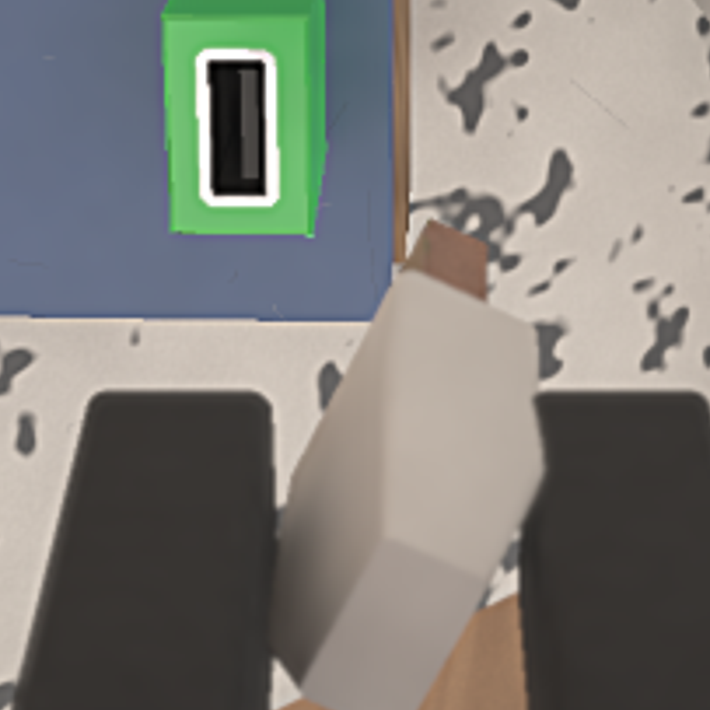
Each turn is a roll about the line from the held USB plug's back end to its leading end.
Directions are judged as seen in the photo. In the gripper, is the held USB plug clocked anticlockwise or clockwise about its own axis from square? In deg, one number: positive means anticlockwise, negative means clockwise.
-25
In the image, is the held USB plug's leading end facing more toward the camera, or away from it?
away
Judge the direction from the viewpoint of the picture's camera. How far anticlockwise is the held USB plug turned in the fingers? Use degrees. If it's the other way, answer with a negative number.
-25
